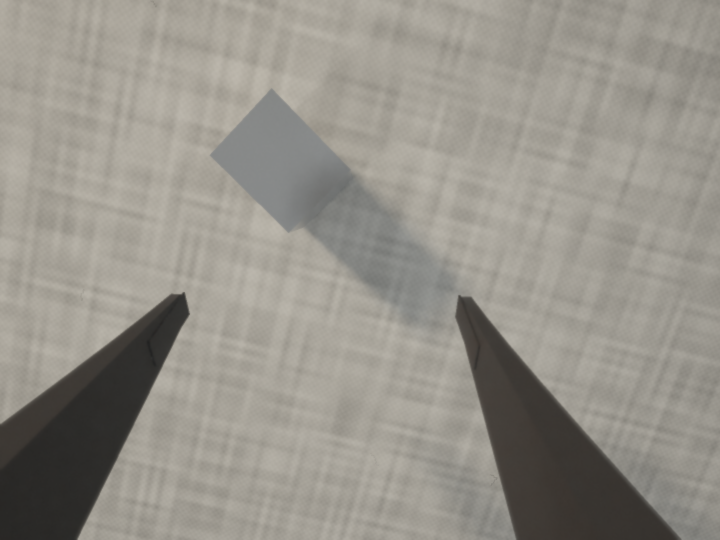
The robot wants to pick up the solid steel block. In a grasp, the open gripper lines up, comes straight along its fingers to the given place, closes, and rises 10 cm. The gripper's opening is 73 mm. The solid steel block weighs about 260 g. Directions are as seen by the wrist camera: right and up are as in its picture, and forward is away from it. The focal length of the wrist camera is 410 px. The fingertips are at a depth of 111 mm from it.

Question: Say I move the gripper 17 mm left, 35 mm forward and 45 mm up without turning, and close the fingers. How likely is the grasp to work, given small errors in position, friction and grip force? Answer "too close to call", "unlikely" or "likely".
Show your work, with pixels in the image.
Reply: Open fingertips: (182, 169) and (387, 171)
Their height above the table: 17 mm
Way in: clear.
The fingers overlap it by 21 mm from their tips.
Width at the pads: 43 mm
Once gripped, the pads press on it about 10° from head-on.
Weight: about 260 g
Center of mass: (289, 167)
The pads can hold that.
Answer: likely

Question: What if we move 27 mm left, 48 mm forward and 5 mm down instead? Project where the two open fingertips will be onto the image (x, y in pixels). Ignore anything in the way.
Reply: (169, 305) and (358, 307)

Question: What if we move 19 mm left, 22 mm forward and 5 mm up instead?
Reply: (157, 282) and (381, 284)

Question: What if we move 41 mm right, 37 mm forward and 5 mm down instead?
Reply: (343, 309) and (545, 311)

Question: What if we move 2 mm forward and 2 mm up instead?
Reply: (190, 295) and (454, 298)

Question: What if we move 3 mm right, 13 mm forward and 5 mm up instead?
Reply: (214, 282) and (455, 284)

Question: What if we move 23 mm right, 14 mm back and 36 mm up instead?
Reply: (261, 156) and (568, 160)

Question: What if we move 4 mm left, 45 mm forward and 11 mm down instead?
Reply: (226, 322) and (417, 324)
